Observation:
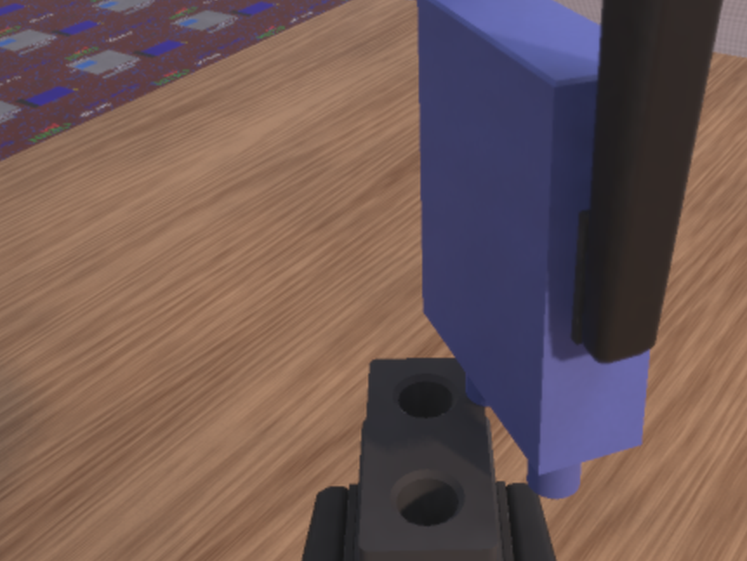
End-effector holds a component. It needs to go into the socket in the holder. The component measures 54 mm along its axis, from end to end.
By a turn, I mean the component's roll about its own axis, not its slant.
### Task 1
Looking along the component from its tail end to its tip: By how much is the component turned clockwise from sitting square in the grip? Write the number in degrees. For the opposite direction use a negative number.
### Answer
0.0
